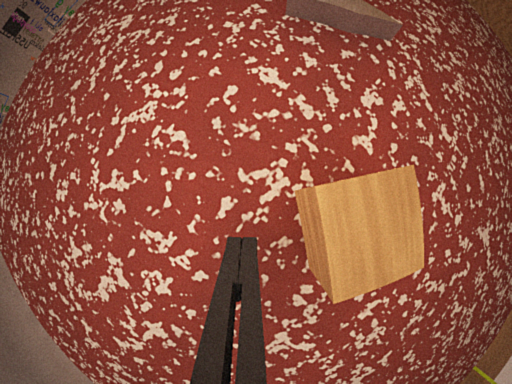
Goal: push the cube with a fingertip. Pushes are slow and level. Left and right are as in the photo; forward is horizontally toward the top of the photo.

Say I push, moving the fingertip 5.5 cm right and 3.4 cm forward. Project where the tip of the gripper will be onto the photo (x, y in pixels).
(339, 187)

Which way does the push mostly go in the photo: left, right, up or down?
right

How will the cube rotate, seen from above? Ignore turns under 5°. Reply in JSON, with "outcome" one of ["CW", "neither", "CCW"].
{"outcome": "CW"}
